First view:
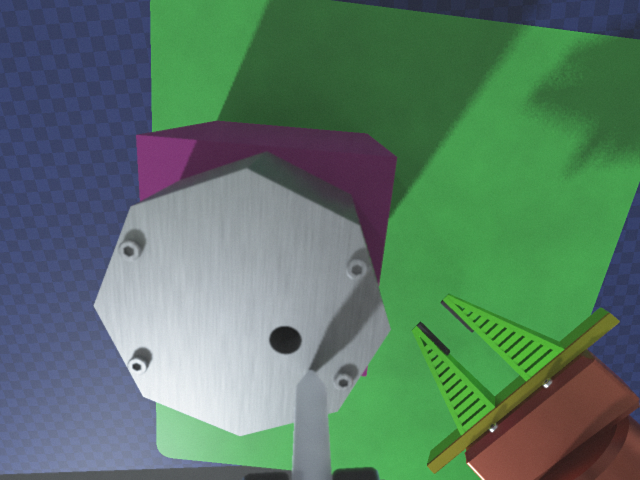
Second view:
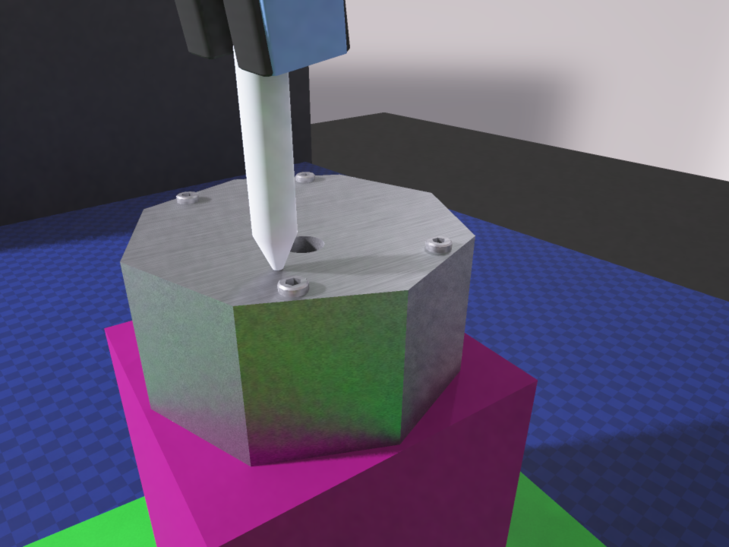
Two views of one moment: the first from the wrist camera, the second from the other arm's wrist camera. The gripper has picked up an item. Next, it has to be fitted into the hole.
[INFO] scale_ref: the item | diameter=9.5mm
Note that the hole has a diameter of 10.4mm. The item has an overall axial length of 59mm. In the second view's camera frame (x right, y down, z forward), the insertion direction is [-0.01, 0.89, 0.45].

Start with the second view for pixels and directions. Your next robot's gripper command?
Swing the item's rear end 3 deg away from the camera, pivoting on its tip. Move the item 6 mm right and 13 mm away from the camera. Then slide it straight in.
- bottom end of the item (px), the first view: (310, 372)
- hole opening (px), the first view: (285, 340)
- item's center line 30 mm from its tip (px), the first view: (311, 445)
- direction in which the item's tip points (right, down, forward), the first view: [-0.02, -0.36, 0.93]
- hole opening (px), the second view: (303, 244)
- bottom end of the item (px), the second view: (277, 267)
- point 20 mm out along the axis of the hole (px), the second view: (299, 163)
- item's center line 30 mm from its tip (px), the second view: (267, 133)
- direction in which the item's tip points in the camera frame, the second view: [-0.01, 0.87, 0.49]
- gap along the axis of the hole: 0 mm
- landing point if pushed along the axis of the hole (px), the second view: (278, 268)
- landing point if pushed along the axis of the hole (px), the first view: (310, 372)
